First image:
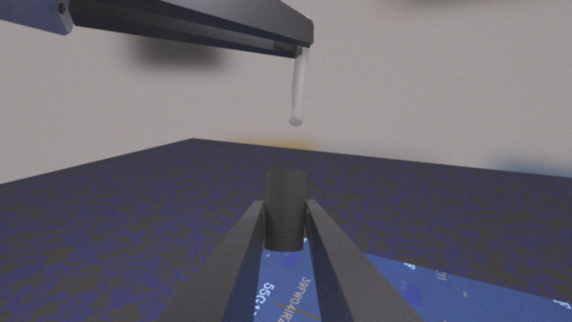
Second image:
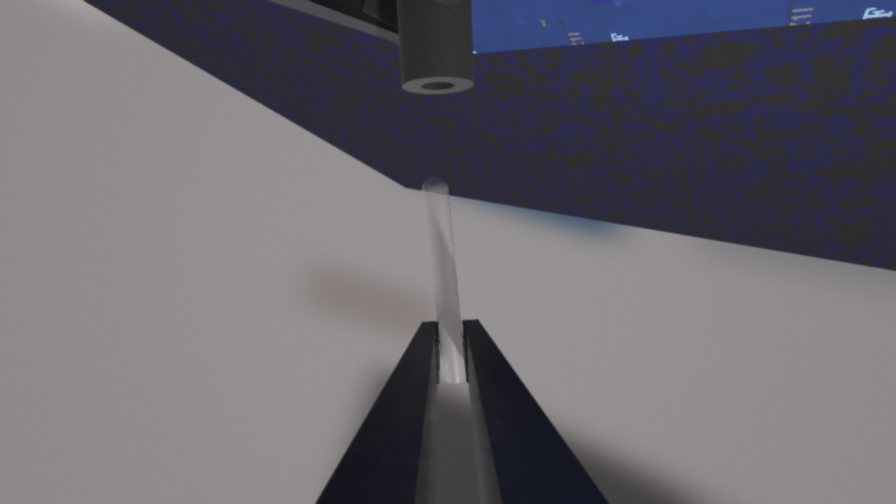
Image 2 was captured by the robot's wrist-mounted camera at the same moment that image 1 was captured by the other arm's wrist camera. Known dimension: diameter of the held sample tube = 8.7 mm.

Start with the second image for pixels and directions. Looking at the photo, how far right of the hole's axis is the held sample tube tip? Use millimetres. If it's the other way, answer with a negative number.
-3

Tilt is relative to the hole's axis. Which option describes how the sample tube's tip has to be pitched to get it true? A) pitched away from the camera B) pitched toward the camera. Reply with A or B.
A

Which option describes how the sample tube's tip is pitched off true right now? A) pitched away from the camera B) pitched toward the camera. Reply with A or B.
B

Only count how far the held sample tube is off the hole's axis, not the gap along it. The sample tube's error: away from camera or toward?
Away from the camera.

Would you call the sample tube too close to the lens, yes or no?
No

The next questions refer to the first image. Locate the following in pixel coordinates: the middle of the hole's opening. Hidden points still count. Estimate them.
[286, 171]

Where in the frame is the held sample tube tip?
[295, 125]

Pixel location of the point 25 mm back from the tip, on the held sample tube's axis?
[298, 89]

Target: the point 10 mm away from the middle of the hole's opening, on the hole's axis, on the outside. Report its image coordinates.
[287, 154]

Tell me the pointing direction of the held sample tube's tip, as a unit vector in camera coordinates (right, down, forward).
[-0.10, 0.97, -0.24]

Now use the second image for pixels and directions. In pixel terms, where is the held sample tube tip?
[434, 177]

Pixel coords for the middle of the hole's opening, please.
[437, 86]

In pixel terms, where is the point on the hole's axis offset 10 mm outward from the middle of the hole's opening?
[439, 119]

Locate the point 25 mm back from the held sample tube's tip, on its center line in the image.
[441, 248]

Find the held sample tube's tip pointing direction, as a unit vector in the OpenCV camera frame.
[-0.09, -0.96, -0.27]

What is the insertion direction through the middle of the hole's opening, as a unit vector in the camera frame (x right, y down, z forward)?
[-0.04, -0.98, -0.17]

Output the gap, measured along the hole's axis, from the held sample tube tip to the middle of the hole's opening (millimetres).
28

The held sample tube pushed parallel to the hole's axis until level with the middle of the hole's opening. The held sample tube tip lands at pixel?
[429, 89]

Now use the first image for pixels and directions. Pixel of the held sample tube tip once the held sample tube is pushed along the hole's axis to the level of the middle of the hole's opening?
[293, 171]

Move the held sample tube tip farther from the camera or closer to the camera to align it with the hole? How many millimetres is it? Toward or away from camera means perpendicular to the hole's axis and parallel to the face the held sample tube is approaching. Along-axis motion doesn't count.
1 mm farther

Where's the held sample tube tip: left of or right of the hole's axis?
right

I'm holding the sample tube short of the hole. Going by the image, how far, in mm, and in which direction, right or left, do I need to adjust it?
4 mm, left
